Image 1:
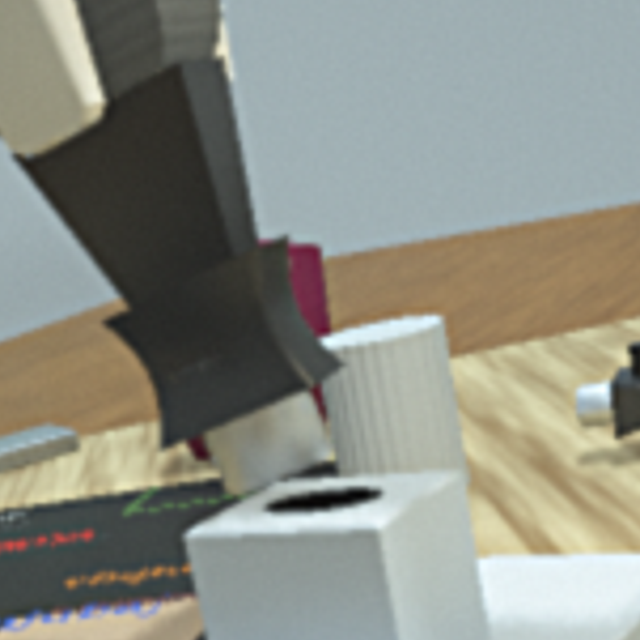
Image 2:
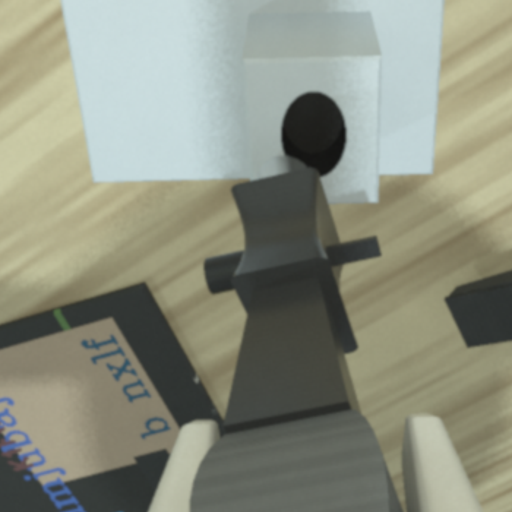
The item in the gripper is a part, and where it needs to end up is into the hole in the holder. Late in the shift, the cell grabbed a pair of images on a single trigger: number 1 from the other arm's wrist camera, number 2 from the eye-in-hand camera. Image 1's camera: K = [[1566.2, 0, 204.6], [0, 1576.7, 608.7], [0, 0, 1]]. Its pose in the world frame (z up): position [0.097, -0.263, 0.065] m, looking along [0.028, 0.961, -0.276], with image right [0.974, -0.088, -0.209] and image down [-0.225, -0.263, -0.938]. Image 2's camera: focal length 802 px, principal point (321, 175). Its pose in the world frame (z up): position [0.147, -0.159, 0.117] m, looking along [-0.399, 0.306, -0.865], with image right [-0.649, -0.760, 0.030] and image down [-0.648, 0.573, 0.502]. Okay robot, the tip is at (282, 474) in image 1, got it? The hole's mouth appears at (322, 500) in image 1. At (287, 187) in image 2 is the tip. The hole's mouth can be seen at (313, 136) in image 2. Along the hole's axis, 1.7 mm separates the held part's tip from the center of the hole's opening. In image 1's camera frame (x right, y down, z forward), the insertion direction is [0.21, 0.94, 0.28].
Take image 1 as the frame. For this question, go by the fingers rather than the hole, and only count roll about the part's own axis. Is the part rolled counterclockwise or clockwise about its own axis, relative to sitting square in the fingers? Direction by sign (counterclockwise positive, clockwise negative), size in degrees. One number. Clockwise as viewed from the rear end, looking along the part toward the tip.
12
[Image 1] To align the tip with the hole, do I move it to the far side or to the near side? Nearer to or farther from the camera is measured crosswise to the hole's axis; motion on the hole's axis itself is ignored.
near side
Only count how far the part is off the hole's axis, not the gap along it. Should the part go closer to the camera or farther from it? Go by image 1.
Closer
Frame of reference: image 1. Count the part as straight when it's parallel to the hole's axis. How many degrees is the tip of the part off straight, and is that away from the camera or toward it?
5°, toward the camera
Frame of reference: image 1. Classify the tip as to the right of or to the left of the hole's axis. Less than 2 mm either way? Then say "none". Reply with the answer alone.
left
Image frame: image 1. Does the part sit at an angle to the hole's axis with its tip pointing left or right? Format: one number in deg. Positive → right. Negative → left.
13
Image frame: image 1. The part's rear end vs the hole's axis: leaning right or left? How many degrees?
left, 13°
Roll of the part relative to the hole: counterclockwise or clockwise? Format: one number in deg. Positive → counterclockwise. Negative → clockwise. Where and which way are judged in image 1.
13
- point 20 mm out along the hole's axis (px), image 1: (277, 266)
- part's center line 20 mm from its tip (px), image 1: (188, 264)
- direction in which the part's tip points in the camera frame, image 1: [0.42, 0.89, 0.18]
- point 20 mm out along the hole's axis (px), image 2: (318, 233)
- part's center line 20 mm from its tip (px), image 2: (299, 326)
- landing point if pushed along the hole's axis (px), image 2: (287, 179)
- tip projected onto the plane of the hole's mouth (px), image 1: (285, 492)
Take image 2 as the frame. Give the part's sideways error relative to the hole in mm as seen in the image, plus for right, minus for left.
-3.1 mm
